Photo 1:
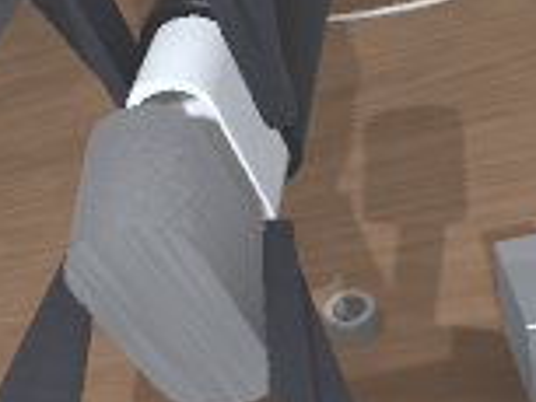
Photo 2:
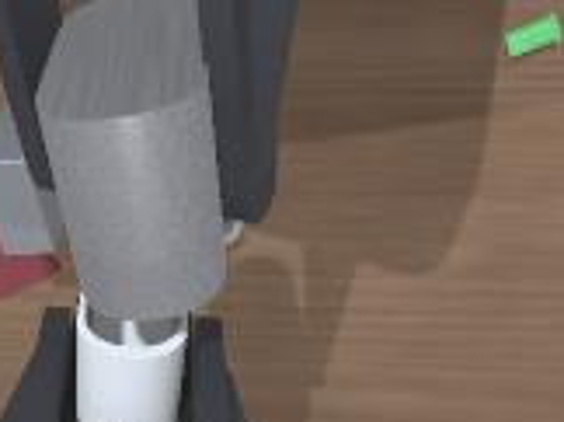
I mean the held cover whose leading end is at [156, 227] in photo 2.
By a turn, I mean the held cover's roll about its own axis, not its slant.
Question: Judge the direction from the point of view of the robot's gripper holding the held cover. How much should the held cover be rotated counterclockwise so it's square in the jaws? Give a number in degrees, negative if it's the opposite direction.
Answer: -28.0
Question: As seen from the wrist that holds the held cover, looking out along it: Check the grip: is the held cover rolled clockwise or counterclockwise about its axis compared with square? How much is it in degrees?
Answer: Counterclockwise, 28.0°
